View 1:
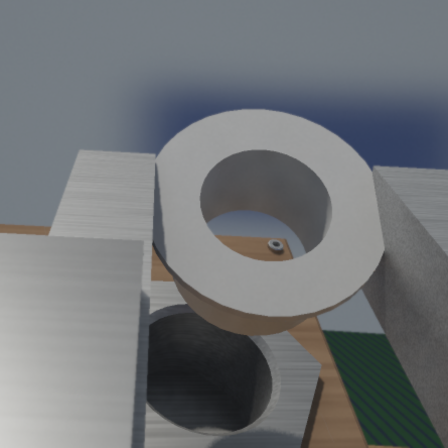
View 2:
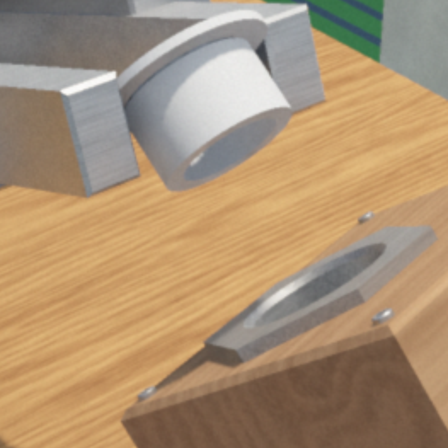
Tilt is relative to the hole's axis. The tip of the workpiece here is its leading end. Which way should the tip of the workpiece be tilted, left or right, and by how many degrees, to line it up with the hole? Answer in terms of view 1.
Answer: Left, 2 degrees
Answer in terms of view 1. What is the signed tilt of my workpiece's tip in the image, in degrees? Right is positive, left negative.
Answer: 2°
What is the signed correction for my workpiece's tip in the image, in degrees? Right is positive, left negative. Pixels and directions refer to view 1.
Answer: -2°
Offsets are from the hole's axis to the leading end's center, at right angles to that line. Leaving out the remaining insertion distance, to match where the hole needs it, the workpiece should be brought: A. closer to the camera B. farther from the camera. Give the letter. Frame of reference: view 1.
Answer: B
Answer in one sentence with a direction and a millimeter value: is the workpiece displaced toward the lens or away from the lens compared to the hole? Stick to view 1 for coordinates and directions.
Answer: It is displaced 0.8 mm toward the lens.
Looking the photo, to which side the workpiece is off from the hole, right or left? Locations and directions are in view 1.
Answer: Right
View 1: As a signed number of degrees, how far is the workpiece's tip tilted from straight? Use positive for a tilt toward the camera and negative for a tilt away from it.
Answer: -19°
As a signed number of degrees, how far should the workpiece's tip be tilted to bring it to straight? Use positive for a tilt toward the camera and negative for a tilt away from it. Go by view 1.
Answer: +19°
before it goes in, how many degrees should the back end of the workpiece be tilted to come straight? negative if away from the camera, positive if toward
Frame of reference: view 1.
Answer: -19°
